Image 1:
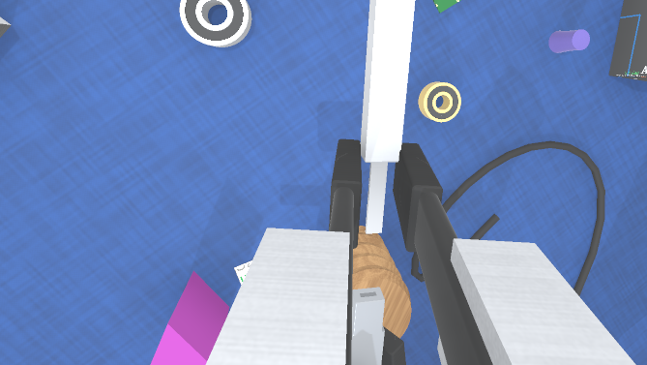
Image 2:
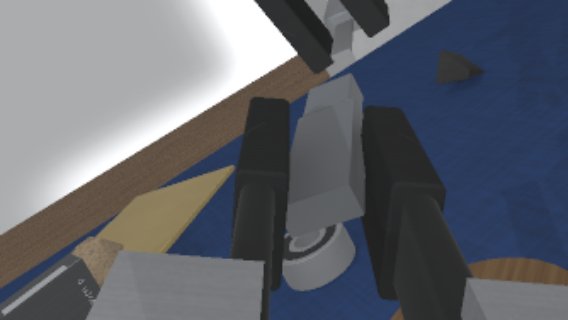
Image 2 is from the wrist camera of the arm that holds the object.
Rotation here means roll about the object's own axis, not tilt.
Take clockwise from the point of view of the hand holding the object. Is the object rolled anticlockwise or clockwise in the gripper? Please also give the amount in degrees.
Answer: anticlockwise, 31°
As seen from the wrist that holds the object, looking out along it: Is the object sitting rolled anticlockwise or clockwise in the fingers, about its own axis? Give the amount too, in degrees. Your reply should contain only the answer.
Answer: anticlockwise, 31°
